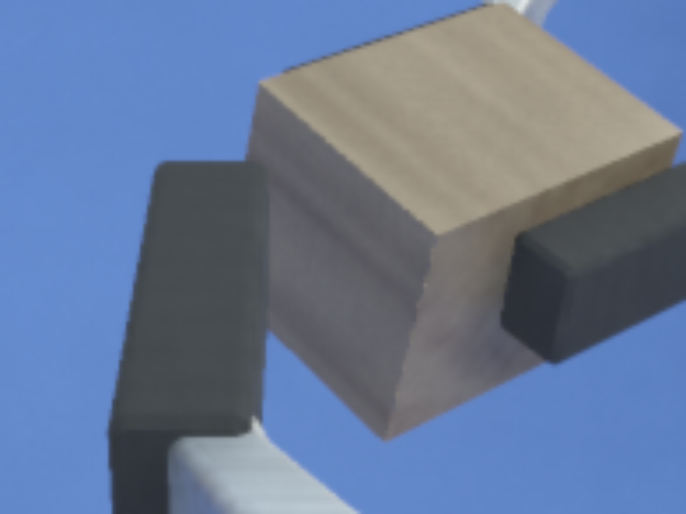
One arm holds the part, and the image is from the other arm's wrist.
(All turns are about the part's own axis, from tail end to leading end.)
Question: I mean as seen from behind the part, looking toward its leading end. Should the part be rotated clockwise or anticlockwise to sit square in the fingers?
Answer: clockwise
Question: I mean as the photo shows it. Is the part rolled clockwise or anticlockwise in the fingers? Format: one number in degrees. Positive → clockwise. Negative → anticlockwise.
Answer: +5.5
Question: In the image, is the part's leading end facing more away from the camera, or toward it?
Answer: toward
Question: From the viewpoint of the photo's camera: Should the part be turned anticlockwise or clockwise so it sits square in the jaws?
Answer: anticlockwise
